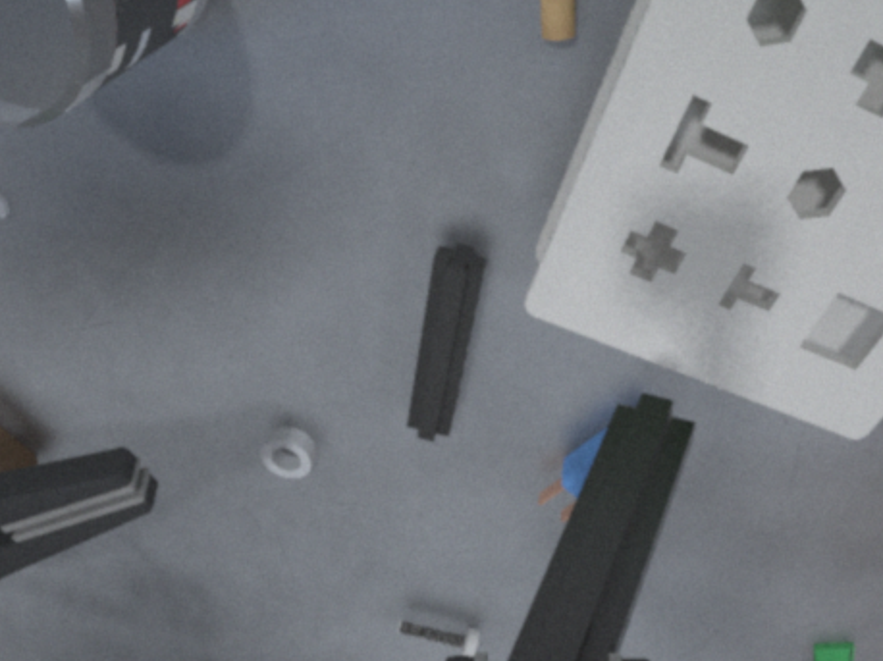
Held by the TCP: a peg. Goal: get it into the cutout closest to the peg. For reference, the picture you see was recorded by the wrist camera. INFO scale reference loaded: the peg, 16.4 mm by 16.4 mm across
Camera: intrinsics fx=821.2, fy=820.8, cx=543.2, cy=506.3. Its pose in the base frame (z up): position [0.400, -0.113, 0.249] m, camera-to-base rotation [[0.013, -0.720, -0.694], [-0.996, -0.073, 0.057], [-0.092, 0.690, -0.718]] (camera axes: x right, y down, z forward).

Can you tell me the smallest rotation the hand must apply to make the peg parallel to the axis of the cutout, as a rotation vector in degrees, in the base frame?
[15, 12, 0]
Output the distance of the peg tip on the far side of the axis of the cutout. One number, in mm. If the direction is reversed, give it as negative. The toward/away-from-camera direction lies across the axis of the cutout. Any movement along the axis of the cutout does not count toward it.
-0.7
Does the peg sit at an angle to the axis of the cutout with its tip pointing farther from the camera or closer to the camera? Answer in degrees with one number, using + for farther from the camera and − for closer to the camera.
-10
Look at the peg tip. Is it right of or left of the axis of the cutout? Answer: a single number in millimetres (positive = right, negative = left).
0.4
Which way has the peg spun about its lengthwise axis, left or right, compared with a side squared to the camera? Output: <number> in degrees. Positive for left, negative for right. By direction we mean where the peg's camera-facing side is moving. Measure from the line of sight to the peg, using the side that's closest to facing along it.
10
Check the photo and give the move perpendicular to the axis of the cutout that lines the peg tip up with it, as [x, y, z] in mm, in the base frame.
[-0.7, 0.3, 0.0]
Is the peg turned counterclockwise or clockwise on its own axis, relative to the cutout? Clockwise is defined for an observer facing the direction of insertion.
Counterclockwise
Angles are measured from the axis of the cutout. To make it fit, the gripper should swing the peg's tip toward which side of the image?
Left
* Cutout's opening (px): [653, 252]
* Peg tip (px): [656, 419]
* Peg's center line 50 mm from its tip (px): [576, 626]
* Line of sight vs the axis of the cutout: 27 degrees
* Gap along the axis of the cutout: 75.2 mm
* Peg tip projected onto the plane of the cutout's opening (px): [654, 250]
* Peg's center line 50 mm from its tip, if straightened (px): [658, 608]
